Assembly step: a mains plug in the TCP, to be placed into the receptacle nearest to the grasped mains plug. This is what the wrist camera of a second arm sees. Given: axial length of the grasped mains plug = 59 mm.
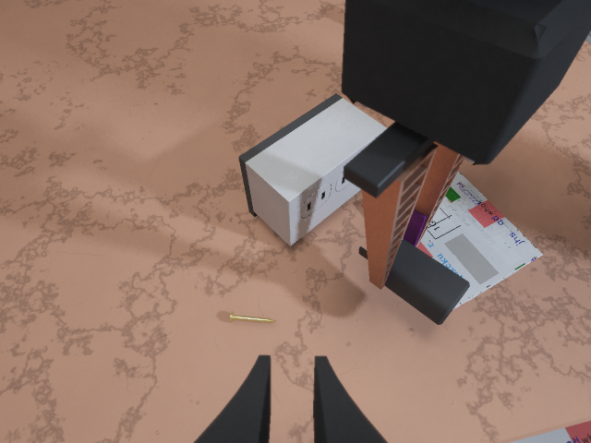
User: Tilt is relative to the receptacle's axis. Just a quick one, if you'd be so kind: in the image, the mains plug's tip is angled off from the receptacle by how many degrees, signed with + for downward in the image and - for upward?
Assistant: +6°
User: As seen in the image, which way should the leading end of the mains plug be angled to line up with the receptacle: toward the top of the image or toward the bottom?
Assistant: top
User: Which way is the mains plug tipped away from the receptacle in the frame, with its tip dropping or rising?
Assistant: dropping
